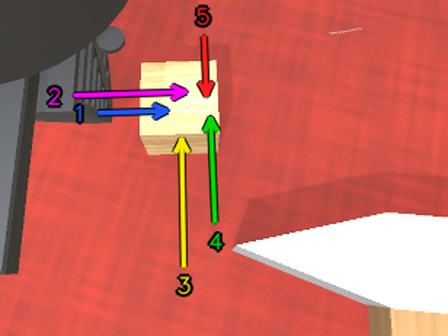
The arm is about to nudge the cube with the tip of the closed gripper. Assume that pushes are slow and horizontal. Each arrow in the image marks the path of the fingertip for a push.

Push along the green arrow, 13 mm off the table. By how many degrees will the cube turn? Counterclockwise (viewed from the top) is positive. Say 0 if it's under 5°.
28
